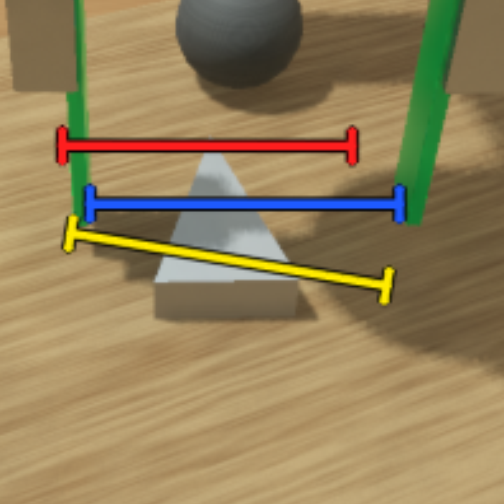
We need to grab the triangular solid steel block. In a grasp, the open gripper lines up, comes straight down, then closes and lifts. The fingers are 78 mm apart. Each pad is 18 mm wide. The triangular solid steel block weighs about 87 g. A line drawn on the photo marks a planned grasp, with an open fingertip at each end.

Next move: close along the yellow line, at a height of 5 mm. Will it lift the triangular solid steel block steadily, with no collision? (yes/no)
yes
